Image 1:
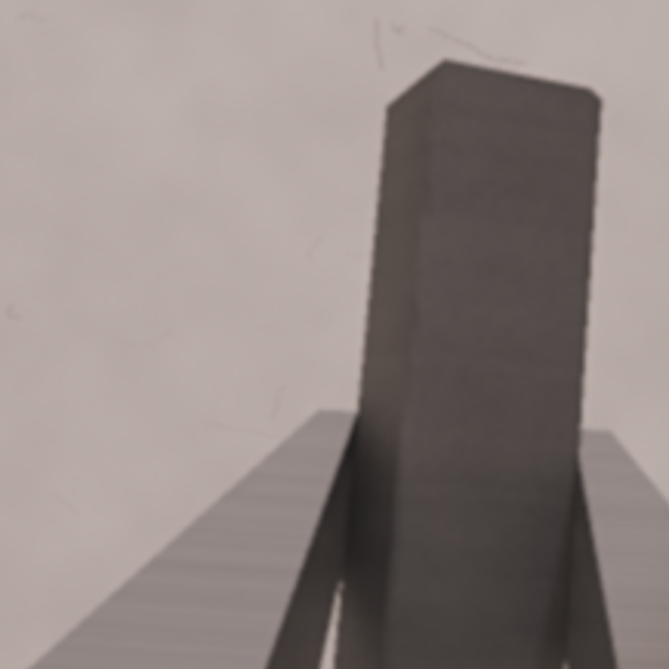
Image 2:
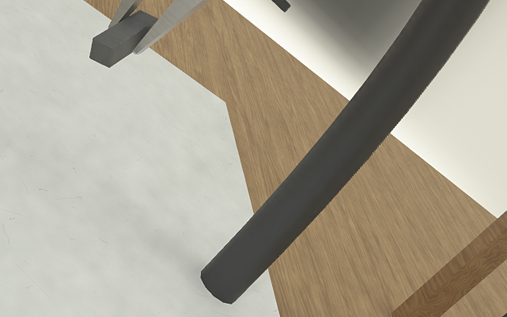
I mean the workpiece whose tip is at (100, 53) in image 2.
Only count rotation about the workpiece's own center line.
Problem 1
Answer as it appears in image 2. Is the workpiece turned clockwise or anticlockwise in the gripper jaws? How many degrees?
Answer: Anticlockwise, 20 degrees

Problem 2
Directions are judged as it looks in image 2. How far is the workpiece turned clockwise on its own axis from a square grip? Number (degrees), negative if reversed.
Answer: -20

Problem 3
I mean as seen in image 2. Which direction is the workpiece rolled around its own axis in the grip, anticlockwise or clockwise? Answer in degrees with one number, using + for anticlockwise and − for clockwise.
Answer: 20

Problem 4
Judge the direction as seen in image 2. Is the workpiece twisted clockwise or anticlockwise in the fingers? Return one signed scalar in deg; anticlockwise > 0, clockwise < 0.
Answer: 20

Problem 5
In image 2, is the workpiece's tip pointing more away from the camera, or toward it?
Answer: Toward
